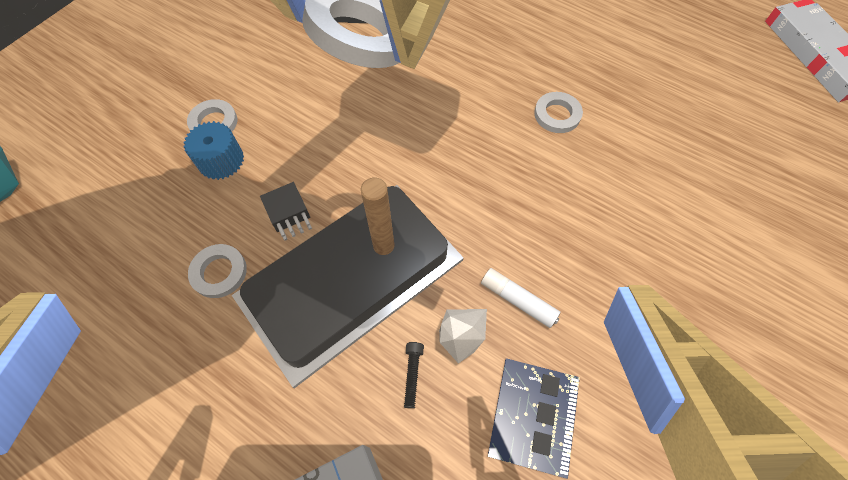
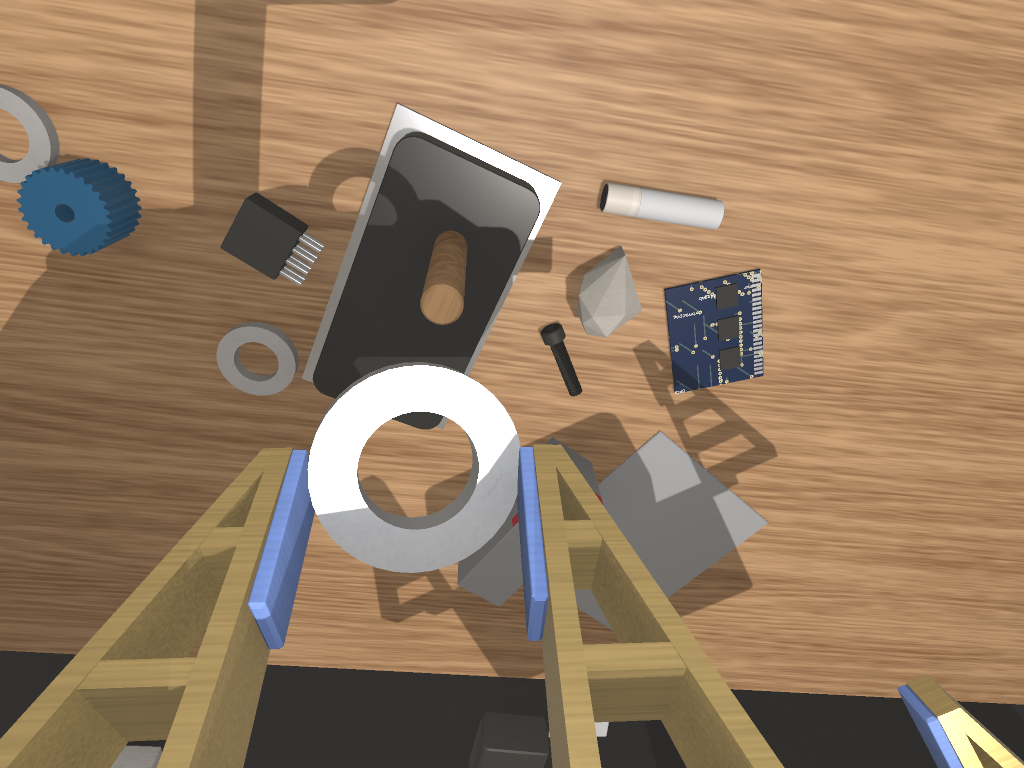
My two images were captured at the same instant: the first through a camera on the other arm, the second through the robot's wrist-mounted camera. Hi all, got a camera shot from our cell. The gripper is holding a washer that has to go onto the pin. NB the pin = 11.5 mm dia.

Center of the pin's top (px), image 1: (373, 187)
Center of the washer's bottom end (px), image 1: (356, 34)
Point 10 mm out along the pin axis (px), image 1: (371, 175)
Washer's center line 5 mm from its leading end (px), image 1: (360, 18)
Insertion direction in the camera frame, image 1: [0.00, 0.43, 0.90]
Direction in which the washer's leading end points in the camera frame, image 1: [-0.33, 0.58, 0.74]
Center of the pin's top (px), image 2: (441, 305)
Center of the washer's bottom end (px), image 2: (415, 461)
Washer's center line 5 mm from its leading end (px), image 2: (419, 470)
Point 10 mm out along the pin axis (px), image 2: (439, 319)
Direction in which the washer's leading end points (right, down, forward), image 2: [-0.24, -0.13, 0.96]
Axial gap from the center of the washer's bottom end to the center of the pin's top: 78 mm
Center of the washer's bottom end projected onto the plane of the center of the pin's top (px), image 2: (442, 291)
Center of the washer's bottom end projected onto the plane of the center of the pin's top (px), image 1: (379, 181)
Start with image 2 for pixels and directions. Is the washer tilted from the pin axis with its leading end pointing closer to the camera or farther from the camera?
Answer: Farther
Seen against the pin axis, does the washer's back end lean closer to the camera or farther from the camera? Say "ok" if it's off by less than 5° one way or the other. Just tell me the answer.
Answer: Closer
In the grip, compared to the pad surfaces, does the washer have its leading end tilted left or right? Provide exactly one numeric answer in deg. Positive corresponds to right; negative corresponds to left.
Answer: -10.6
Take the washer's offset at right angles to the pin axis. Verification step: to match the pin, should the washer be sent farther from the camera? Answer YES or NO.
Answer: YES
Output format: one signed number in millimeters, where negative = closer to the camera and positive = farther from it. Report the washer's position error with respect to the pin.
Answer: -4
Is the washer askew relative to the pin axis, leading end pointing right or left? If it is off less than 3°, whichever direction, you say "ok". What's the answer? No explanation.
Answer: Left
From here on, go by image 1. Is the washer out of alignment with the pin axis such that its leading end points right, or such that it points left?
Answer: Left
